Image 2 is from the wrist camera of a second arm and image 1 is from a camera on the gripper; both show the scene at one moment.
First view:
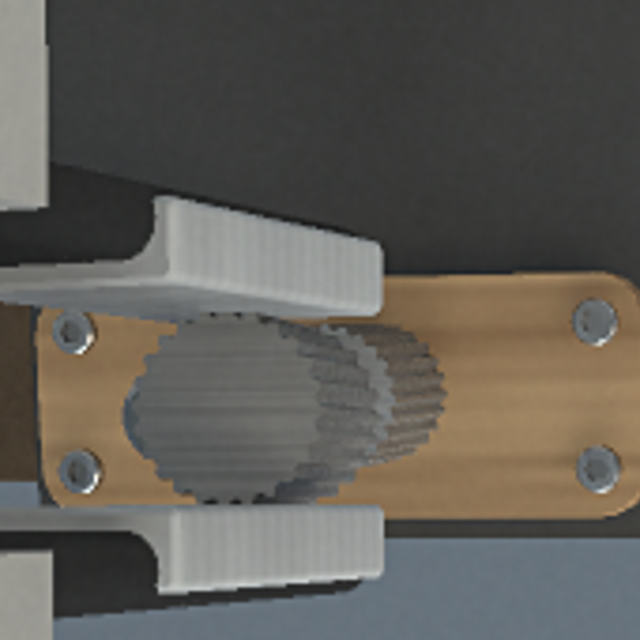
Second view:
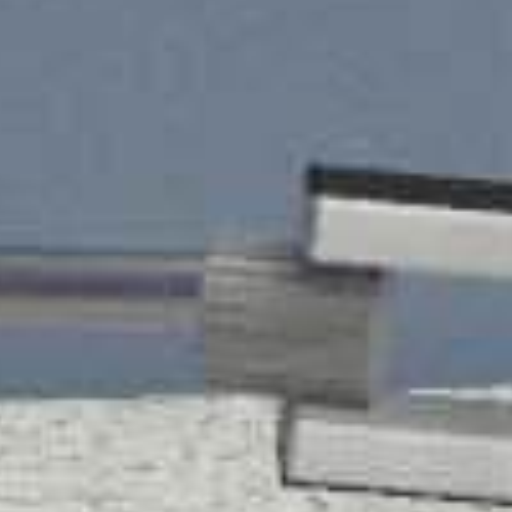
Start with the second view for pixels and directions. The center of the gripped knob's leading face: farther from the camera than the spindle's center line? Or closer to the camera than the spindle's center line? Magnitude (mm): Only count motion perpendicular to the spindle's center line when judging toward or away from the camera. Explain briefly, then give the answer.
The second view: leading end at (212, 310), spindle at (217, 291)
The first view: leading end at (293, 415), spindle at (160, 417)
Let g be the gap along the axis, d the offset away from the second view's camera, and s the offset downward in the second view
s ≈ 2.0 mm
In the second view it looks -0.4 mm out along the axis: 0.99 g + 0.12 d = -0.4
In the first view it looks -11.2 mm out along the axis: 0.43 g + 0.87 d - 0.22 s = -11.2
Solving: g = 1.2 mm, d = -12.9 mm
Answer: 12.9 mm closer
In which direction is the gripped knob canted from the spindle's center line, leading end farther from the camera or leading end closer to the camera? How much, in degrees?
4° farther
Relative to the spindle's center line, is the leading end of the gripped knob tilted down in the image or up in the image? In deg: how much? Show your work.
Leading end at (212, 310)
10 mm back along its center line: (311, 323)
If it were straight, that would be at (313, 314)
The difference has a component of 9.6 px down in the image
At about 10.19 px/mm, that's 9.6 / 10.19 = 0.9 mm
Its tail end leans asin(0.9 / 10) = 5° that way, so its leading end points up in the image
Answer: 5° up
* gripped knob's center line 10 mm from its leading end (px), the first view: (255, 411)
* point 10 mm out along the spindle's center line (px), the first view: (107, 423)
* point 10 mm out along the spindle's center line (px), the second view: (313, 294)
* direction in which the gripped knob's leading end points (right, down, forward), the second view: [-0.97, -0.14, 0.18]
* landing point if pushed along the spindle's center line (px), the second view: (202, 310)
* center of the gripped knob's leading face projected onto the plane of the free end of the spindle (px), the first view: (297, 415)
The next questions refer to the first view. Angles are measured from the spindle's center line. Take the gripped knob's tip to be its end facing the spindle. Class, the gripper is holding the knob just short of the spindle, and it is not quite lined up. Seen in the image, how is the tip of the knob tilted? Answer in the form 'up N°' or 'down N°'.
down 4°
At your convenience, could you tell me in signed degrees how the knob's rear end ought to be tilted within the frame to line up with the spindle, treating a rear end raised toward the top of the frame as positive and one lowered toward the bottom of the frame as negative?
-4°
